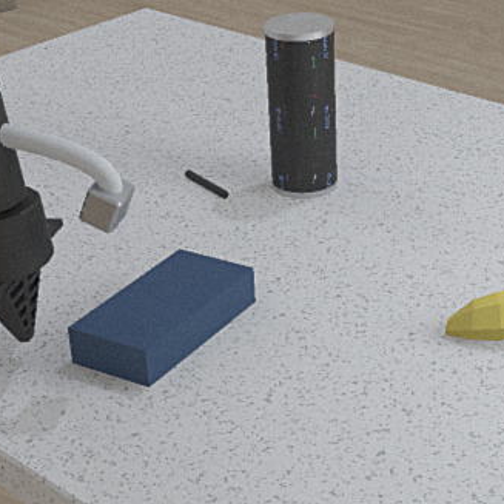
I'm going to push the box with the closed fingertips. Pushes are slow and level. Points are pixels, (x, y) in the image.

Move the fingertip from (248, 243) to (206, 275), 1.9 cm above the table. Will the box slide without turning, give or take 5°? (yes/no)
yes
